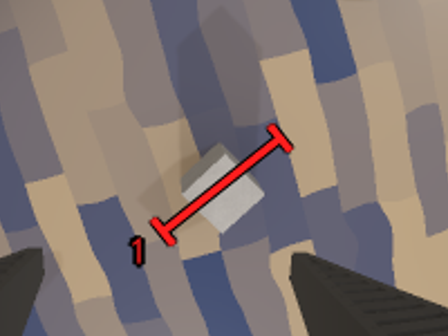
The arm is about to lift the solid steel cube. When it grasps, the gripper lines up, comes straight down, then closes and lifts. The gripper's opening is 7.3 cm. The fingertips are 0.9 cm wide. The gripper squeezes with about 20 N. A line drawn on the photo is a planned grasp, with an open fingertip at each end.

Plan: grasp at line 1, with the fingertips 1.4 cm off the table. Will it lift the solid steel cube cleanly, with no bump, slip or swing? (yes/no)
yes
